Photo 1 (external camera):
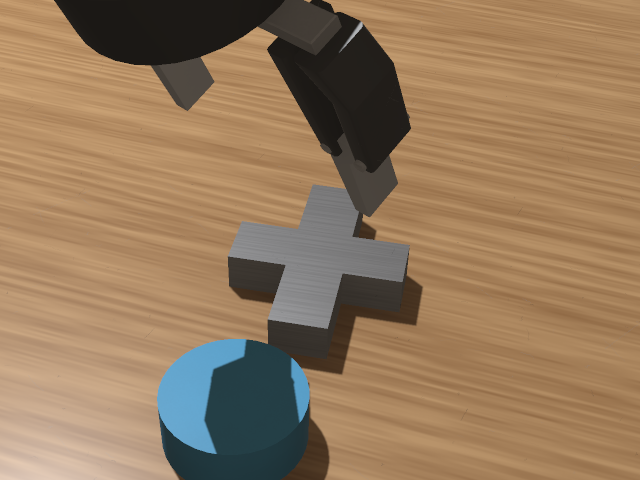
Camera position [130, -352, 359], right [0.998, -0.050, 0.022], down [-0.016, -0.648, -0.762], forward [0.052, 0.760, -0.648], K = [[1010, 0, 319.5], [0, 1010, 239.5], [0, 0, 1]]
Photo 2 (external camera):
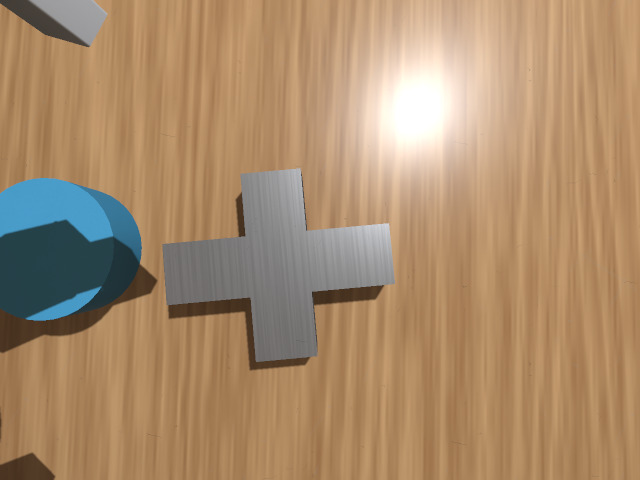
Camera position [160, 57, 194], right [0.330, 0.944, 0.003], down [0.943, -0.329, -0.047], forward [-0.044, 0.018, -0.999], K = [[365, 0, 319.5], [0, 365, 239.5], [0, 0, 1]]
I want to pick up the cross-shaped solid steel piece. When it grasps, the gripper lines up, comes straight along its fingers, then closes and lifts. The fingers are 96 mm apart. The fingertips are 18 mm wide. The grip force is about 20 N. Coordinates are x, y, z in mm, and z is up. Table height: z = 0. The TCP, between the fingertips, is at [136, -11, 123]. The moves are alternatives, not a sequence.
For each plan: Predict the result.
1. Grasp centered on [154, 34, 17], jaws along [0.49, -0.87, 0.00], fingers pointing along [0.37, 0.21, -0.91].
It slips out of the fingers as they lift.
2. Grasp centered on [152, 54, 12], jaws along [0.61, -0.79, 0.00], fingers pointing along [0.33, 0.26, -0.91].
A finger hits the cross-shaped solid steel piece on the way in.
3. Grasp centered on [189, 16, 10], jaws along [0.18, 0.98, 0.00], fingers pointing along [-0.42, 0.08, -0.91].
It swings in the fingers, since they grip too far from its center of mass.
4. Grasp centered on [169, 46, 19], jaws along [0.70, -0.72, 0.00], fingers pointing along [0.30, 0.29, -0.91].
It slips out of the fingers as they lift.
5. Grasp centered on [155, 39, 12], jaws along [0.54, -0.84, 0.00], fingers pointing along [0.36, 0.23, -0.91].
It's held firmly, and lifts cleanly.
